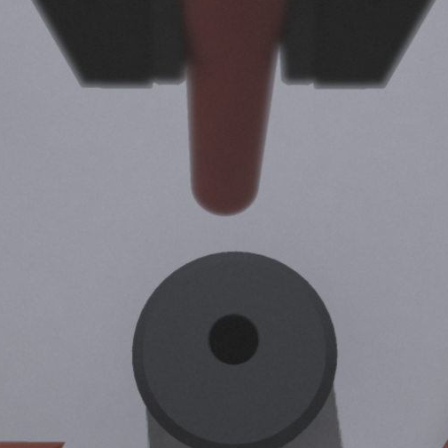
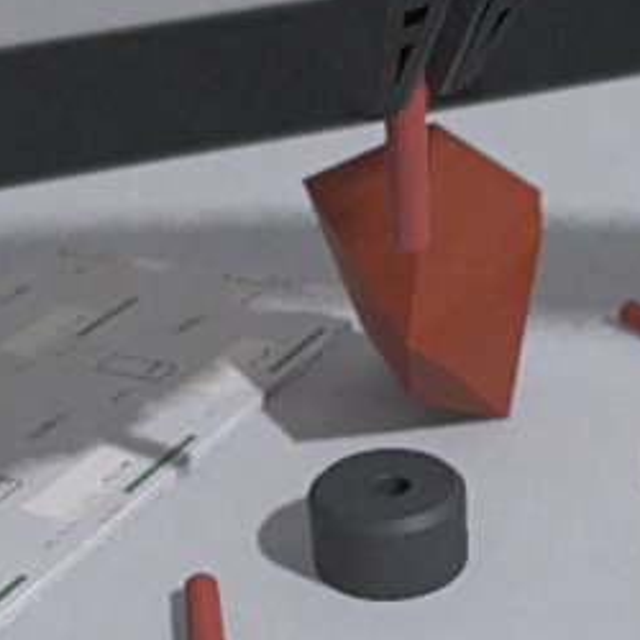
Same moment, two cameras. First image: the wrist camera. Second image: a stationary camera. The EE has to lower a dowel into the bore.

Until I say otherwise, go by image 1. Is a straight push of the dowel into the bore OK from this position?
Not yet. Swing the dowel's upper end 3 deg left and 4 deg down in the image, pivoting on its leading end. Move the dowel 7.8 mm down in the image. Then slide it straight in.
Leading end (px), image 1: (224, 185)
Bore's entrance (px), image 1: (233, 340)
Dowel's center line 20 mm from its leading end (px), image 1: (229, 86)
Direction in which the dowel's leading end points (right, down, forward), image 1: [-0.03, 0.31, 0.95]
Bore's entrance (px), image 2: (391, 485)
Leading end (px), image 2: (409, 244)
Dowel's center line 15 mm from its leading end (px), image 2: (406, 152)
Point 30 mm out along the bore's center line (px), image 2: (381, 329)
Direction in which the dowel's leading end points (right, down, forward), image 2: [0.08, 0.81, 0.59]
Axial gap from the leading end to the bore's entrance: 46.7 mm
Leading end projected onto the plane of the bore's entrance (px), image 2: (423, 500)
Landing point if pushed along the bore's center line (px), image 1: (235, 283)
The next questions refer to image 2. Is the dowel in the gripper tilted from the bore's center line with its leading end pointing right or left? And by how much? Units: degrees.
1 deg left
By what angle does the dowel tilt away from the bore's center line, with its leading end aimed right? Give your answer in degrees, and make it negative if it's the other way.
-1
